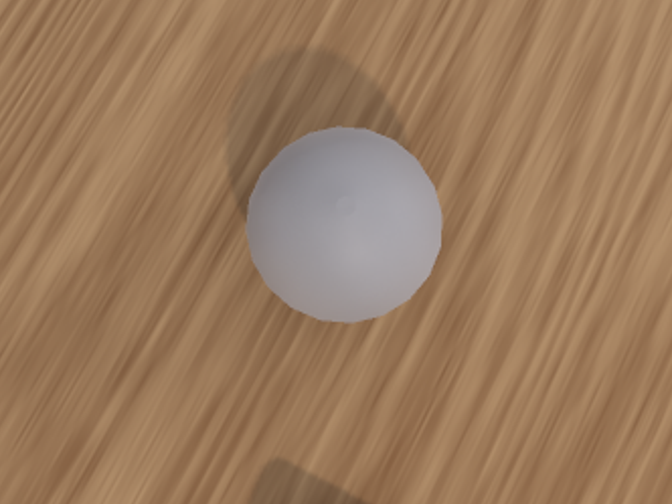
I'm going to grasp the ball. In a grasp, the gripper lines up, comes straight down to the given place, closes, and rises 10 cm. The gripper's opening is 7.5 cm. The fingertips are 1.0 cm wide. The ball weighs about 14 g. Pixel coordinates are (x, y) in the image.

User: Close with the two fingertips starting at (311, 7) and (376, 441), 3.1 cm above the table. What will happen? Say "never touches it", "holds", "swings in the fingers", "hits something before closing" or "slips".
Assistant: slips
